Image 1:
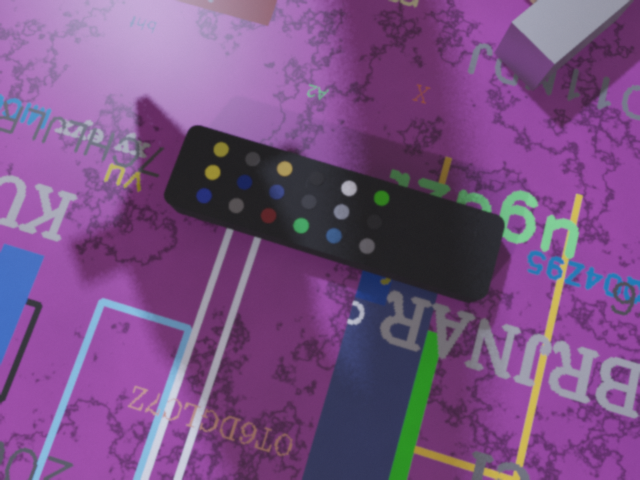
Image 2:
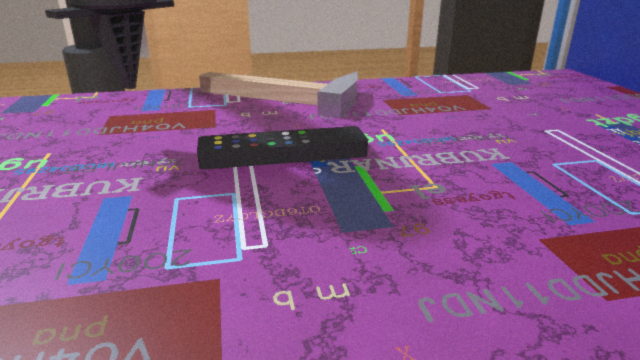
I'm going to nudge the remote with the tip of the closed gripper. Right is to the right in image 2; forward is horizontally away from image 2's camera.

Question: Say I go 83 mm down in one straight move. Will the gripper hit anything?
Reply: Yes
